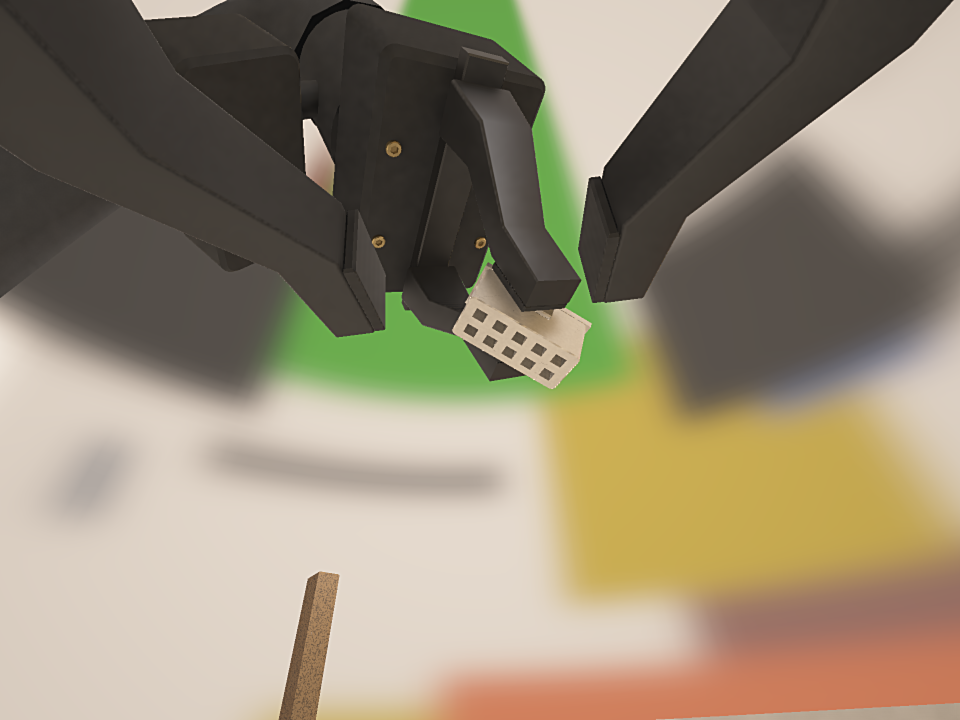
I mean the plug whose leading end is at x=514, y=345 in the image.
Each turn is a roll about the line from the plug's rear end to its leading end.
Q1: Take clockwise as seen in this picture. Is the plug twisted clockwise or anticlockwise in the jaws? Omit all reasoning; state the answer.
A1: clockwise

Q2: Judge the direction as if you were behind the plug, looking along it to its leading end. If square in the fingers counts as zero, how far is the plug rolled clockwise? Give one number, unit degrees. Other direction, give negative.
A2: -7
